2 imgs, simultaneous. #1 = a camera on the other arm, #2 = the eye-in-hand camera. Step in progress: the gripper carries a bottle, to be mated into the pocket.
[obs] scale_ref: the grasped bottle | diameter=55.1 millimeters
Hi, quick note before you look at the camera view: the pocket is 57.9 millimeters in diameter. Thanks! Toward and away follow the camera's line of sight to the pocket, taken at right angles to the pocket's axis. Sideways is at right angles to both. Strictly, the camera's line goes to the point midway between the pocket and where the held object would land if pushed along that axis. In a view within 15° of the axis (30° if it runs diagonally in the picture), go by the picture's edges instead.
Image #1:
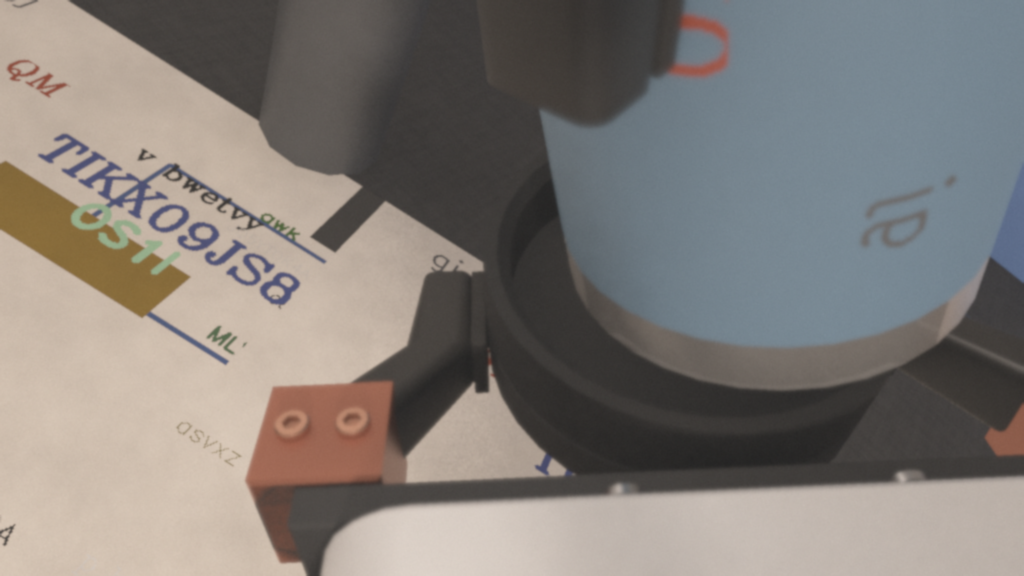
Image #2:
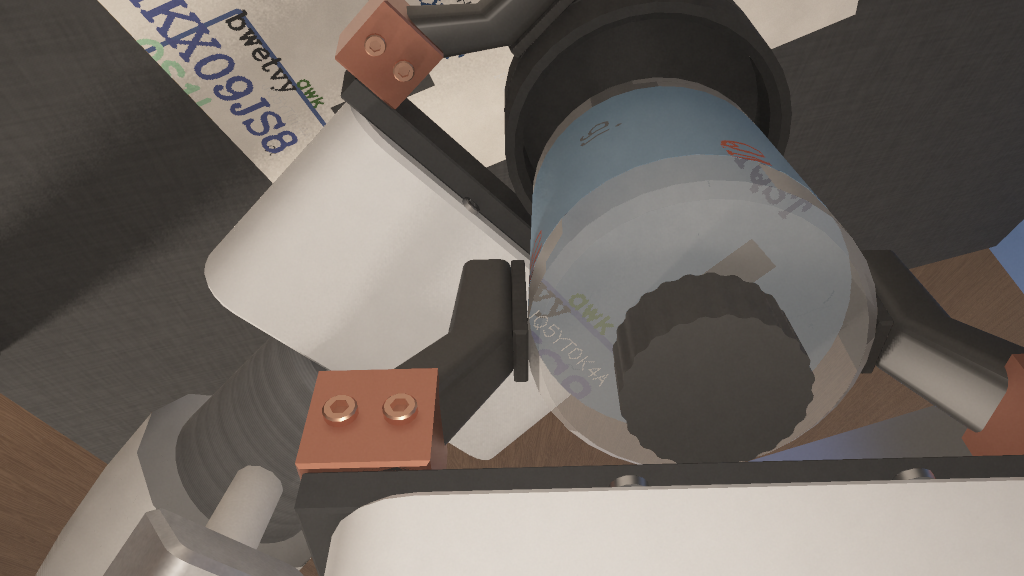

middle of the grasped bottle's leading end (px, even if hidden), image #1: [759, 246]
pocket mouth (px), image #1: [693, 246]
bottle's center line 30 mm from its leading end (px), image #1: [769, 56]
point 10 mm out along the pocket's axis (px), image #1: [705, 198]
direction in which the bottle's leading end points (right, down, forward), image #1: [0.19, 0.71, 0.68]
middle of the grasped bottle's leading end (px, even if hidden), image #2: [649, 193]
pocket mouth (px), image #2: [646, 145]
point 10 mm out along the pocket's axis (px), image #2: [653, 168]
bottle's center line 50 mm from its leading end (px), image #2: [684, 300]
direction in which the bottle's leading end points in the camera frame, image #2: [0.04, -0.49, 0.87]
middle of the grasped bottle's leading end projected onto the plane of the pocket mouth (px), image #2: [645, 180]
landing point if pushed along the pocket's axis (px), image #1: [749, 272]
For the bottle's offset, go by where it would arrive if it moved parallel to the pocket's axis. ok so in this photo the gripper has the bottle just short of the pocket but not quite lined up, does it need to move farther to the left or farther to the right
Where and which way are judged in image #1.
farther to the left
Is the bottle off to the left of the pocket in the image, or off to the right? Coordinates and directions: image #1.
It's off to the right.
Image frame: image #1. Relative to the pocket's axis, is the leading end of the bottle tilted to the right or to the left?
right
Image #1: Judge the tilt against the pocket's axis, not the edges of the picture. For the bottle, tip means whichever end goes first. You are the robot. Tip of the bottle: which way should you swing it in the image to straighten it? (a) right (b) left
b
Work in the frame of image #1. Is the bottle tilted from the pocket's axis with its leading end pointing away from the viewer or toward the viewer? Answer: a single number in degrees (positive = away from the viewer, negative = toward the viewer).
0
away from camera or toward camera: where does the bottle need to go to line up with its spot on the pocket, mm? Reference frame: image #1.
away from camera, 2.3 mm
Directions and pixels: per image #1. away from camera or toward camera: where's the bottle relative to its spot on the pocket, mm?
toward camera, 2.3 mm
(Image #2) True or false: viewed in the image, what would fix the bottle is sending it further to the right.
True
